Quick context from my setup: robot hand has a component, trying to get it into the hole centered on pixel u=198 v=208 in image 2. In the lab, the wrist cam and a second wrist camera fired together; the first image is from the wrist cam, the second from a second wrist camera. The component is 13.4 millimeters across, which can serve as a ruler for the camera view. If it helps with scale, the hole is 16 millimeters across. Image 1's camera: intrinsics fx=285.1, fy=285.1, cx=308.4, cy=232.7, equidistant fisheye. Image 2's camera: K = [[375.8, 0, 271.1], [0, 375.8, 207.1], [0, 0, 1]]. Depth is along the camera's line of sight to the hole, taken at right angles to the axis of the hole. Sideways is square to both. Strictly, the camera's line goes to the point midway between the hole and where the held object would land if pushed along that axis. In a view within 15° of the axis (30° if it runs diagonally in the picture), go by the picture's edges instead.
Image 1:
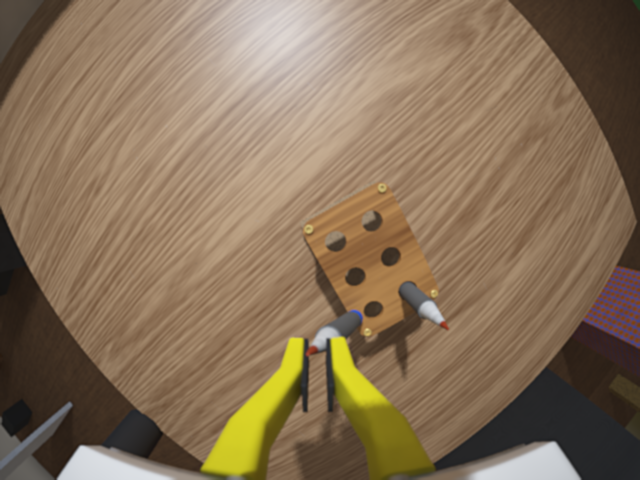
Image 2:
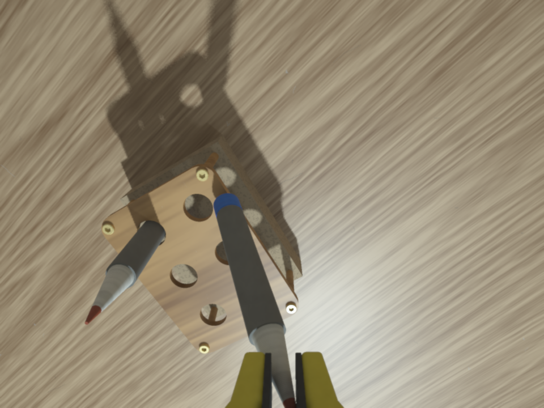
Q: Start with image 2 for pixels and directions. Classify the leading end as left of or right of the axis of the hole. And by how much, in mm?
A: 12.0 mm right
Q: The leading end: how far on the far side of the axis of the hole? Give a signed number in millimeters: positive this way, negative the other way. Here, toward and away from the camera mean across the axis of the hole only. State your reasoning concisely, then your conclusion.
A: Image 2: leading end at (226, 203), hole at (198, 208)
Image 1: leading end at (354, 318), hole at (373, 310)
Let g be the gap along the axis, d the offset away from image 2's camera, and s the offset to the right in image 2
s ≈ 12.0 mm
In image 2 it looks -8.8 mm out along the axis: 0.42 g + 0.91 d - 0.06 s = -8.8
In image 1 it looks -1.6 mm out along the axis: 0.41 g - 0.51 d - 0.75 s = -1.6
Solving: g = 4.4 mm, d = -10.9 mm
Answer: -10.9
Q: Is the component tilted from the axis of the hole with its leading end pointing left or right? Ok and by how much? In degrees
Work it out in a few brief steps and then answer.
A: Leading end at (226, 203)
50 mm back along its center line: (247, 272)
If it were straight, that would be at (209, 249)
The difference has a component of 46.2 px right
At about 2.5 px/mm, that's 46.2 / 2.5 = 18.5 mm
Its back end leans asin(18.5 / 50) = 22° that way, so its leading end points left
Answer: 22 degrees left
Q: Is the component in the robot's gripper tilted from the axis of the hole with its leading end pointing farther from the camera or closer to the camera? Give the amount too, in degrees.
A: 6 degrees closer
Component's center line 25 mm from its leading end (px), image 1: (348, 323)
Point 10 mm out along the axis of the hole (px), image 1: (376, 315)
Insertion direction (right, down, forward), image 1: [0.02, -0.10, 1.00]
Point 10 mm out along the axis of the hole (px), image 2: (194, 215)
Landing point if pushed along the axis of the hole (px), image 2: (227, 200)
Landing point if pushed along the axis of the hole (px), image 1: (353, 316)
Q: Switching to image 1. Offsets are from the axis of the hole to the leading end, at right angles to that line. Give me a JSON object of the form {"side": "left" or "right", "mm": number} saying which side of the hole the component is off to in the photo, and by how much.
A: {"side": "left", "mm": 16.0}
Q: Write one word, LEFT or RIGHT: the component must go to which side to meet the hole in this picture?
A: RIGHT
